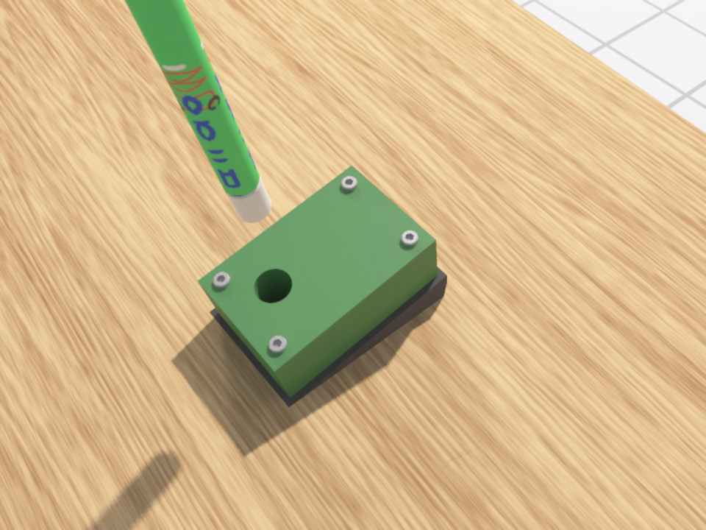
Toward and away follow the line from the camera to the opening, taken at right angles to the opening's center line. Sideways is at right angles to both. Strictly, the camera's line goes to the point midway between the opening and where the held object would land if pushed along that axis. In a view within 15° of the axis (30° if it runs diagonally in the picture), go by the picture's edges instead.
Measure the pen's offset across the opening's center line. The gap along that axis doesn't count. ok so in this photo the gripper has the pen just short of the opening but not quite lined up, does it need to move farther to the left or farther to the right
farther to the left
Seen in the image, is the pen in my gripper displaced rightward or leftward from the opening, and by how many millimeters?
Rightward, 4.0 mm
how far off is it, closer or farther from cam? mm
farther, 2.0 mm
